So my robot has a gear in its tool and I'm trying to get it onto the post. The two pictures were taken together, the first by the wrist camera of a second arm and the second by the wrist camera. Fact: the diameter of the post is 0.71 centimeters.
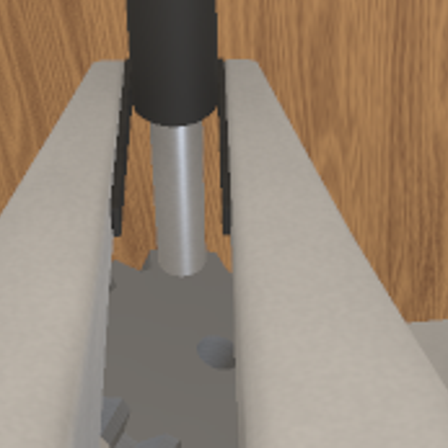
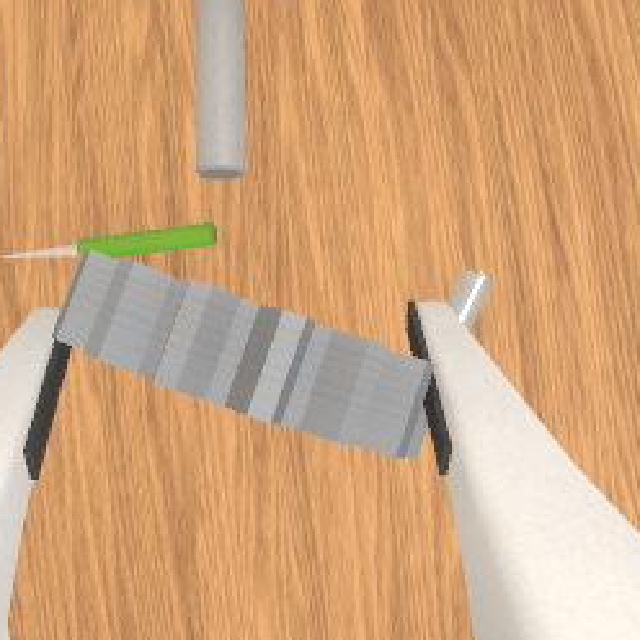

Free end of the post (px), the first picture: [182, 262]
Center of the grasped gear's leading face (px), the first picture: [219, 352]
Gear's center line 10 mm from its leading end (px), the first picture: [198, 385]
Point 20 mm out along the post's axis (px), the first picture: [185, 340]
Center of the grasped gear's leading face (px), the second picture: [261, 317]
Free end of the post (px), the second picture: [221, 174]
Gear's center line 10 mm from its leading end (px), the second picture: [236, 387]
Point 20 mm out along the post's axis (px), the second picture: [223, 315]
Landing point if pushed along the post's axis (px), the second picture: [258, 168]
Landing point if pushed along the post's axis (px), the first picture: [218, 272]

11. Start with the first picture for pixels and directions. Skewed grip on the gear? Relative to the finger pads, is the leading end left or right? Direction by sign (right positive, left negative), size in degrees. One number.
20

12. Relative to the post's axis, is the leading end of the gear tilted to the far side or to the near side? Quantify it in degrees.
1° to the far side

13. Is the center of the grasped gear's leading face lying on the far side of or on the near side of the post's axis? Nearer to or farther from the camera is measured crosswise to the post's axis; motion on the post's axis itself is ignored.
Near side

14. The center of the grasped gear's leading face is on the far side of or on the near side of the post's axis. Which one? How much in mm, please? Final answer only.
3 mm to the near side

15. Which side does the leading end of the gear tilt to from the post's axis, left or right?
Right

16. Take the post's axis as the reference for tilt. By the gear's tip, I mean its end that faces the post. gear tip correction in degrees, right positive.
-20

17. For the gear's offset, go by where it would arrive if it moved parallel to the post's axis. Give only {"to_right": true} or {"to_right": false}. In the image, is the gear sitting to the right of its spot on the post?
{"to_right": true}

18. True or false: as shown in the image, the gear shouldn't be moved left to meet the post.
False

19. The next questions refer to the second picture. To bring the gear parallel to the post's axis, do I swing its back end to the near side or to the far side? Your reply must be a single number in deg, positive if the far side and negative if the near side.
-1
